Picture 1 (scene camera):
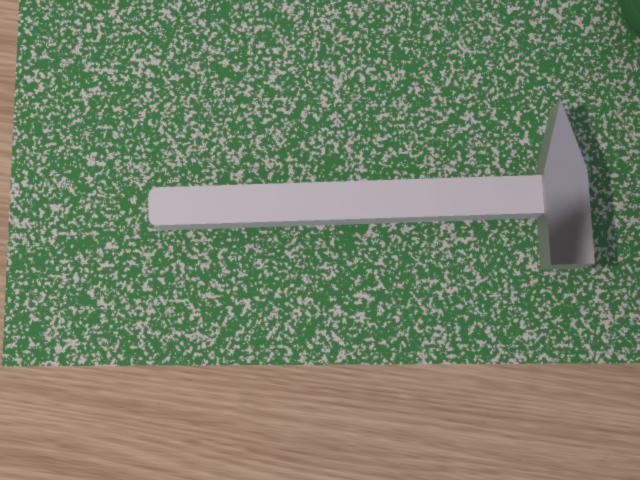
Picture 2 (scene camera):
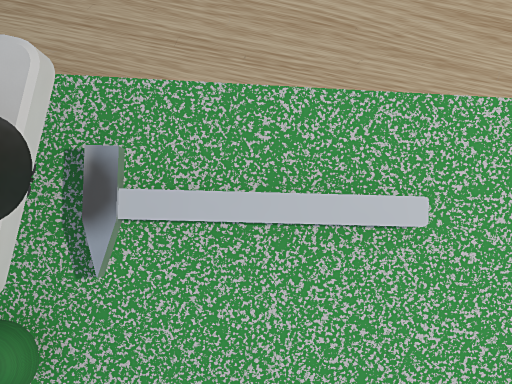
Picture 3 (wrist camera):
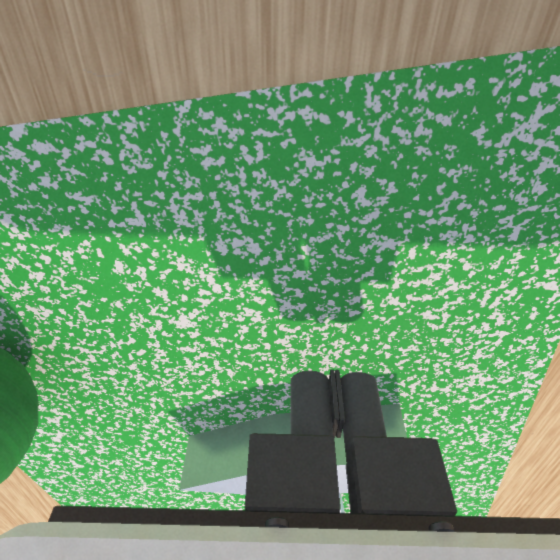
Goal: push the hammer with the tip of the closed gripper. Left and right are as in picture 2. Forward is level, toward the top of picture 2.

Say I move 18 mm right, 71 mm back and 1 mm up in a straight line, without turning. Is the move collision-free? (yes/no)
yes
